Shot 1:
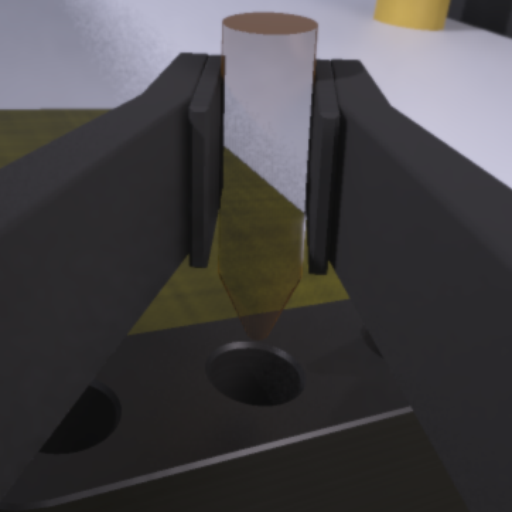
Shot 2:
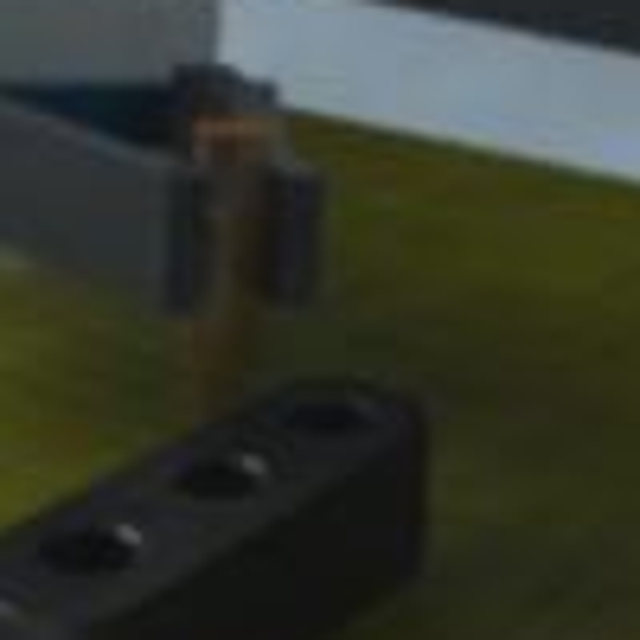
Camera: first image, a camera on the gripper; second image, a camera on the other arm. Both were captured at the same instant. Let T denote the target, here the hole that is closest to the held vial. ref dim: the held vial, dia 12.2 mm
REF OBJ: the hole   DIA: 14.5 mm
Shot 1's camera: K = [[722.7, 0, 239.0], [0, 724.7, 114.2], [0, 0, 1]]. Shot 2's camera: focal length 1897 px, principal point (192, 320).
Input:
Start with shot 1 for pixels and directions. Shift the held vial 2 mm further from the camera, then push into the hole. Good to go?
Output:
No. Tilt the held vial's back end 5° to the right and 5° further from the camera, pivoting on its tip. Then make that move, and slide it straight in.
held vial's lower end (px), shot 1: (257, 334)
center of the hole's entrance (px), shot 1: (255, 371)
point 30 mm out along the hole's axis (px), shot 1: (283, 194)
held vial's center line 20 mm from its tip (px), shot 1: (262, 215)
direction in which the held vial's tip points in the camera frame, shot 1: [-0.02, 0.94, 0.35]
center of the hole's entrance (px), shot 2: (218, 477)
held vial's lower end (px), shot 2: (217, 423)
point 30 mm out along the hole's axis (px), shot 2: (217, 300)
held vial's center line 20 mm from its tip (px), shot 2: (224, 301)
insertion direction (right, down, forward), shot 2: [0.01, 0.93, 0.37]
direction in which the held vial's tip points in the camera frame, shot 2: [-0.05, 0.96, 0.27]
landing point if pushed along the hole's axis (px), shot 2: (217, 470)
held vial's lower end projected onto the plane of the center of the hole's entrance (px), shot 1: (250, 380)

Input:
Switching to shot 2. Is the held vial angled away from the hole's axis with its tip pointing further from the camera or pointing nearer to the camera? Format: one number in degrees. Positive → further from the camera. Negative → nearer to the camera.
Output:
-6
